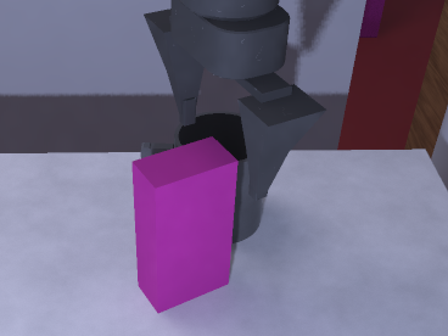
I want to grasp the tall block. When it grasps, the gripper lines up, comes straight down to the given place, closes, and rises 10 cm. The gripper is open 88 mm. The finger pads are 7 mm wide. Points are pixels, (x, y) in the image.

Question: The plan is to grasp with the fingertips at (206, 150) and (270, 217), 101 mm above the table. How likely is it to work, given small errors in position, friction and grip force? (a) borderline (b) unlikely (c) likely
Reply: a
